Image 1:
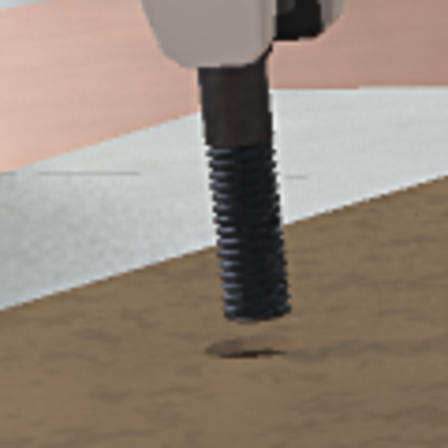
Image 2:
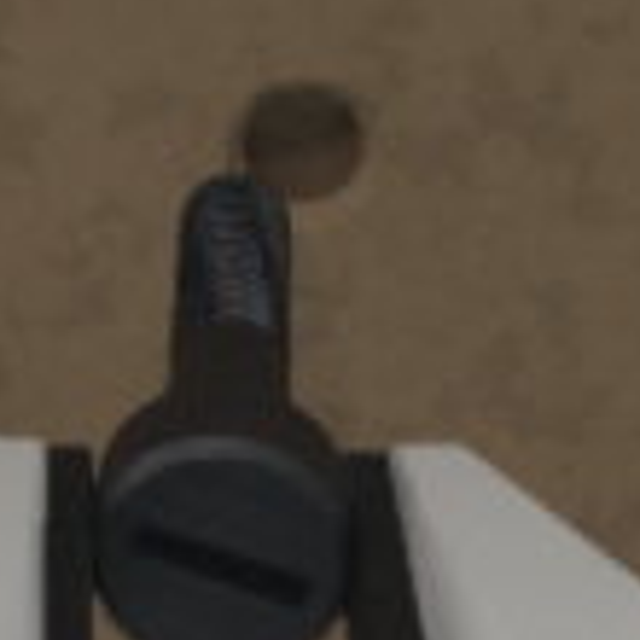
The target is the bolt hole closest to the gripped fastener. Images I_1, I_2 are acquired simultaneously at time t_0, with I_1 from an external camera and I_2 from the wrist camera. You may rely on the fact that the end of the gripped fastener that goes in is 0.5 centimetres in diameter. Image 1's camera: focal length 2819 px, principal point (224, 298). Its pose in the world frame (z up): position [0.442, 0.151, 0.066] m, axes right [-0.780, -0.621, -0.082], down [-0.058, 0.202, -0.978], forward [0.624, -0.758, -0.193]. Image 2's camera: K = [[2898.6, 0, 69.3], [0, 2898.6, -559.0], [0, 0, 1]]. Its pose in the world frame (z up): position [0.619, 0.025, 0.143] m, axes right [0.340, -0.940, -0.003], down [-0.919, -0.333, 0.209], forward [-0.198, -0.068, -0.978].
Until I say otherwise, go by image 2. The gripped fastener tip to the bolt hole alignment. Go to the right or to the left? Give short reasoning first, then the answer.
Tip at (235, 222), bolt hole at (304, 154)
Gap along the axis ≈ 3.2 mm
Pushed straight in, it lands at (231, 188)
Its miss has a component of 76.9 px to the left
Scale that way ≈ 22.32 px/mm
Offset = 76.9 / 22.32 = 3.4 mm
So: right
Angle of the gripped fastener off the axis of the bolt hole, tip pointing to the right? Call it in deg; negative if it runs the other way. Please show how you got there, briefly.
Tip at (235, 222)
20 mm back along its center line: (224, 476)
If it were straight, that would be at (264, 476)
The difference has a component of 39.0 px to the left
At about 26.96 px/mm, that's 39.0 / 26.96 = 1.4 mm
Its rear end leans asin(1.4 / 20) = 4° that way, so its tip points to the right
So: +4
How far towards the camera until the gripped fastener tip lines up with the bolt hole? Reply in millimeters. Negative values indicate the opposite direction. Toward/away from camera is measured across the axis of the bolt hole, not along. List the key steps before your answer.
Image 2: tip at (235, 222), bolt hole at (304, 154)
Image 1: tip at (257, 313), bolt hole at (253, 347)
Let g be the gap along the axis, d the offset away from image 2's camera, and s the offset to the right in image 2
s ≈ -3.4 mm
In image 2 it looks 2.4 mm out along the axis: 0.44 g + 0.9 d + 0.03 s = 2.4
In image 1 it looks 2.4 mm out along the axis: 0.98 g - 0.04 d + 0.21 s = 2.4
Solving: g = 3.2 mm, d = 1.2 mm
So: +1.2
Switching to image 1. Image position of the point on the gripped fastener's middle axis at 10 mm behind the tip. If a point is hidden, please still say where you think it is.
(243, 176)
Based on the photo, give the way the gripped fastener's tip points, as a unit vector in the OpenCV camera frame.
[0.10, 0.96, 0.26]
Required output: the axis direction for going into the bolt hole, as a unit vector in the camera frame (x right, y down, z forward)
[0.08, 0.98, 0.19]
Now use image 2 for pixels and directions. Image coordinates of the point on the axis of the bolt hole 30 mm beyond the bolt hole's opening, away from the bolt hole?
(370, 543)
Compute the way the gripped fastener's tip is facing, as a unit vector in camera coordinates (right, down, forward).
[0.08, -0.21, 0.97]
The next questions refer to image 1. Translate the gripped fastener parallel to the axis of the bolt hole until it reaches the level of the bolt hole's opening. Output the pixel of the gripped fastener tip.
(261, 357)
